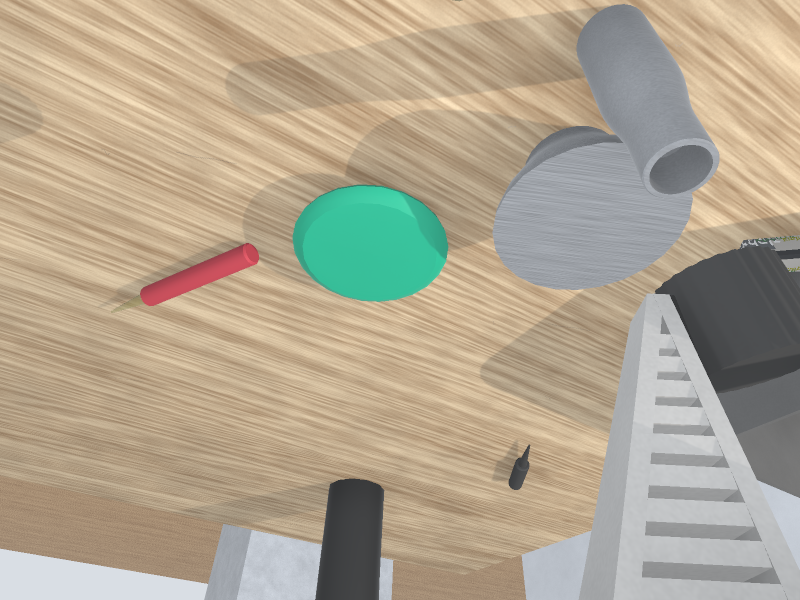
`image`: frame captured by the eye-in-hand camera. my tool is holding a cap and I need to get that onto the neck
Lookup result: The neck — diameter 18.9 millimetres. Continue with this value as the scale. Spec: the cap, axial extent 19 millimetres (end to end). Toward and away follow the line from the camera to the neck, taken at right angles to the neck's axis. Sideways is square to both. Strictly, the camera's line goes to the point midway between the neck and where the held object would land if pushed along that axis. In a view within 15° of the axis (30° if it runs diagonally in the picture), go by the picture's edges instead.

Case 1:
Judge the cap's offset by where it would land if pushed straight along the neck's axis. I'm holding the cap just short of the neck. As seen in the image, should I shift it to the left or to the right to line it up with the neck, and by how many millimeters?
To the right, 4.6 mm

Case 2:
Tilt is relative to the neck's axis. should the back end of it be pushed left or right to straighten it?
left

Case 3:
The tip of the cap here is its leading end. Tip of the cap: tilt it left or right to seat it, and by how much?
Right by 3°

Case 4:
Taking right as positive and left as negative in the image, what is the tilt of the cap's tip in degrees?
-3°

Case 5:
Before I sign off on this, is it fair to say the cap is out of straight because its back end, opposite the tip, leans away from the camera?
Yes

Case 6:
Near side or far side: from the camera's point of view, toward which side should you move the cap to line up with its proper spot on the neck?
Far side

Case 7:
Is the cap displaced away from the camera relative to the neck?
No

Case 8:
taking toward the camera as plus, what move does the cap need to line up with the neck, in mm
-10.5 mm
